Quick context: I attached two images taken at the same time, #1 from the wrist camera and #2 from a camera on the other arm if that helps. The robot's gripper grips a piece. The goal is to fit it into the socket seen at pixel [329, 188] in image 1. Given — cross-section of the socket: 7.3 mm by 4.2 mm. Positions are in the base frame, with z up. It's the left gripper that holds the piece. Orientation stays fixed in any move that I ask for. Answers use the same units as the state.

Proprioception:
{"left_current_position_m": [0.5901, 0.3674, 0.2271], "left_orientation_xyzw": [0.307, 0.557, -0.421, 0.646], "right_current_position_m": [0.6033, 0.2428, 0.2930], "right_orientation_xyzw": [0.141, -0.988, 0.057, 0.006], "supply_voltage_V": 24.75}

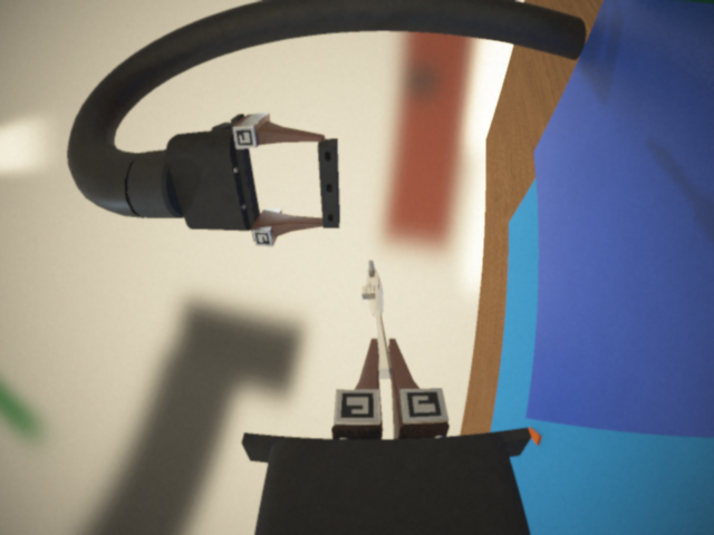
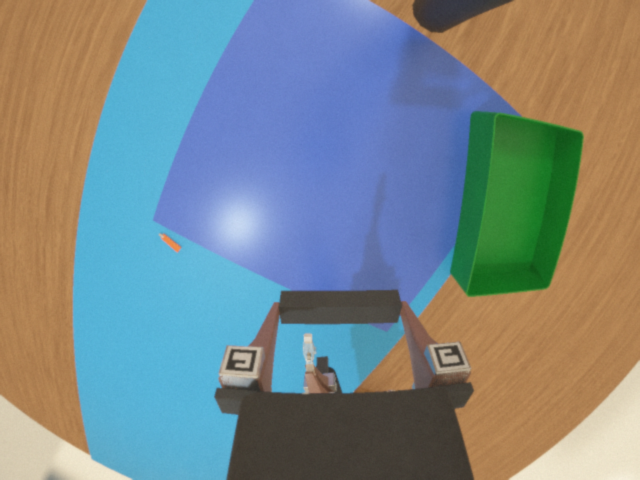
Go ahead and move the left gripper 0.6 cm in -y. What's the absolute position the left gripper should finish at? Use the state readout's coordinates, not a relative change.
[0.5901, 0.3614, 0.2271]

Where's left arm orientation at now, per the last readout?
[0.307, 0.557, -0.421, 0.646]
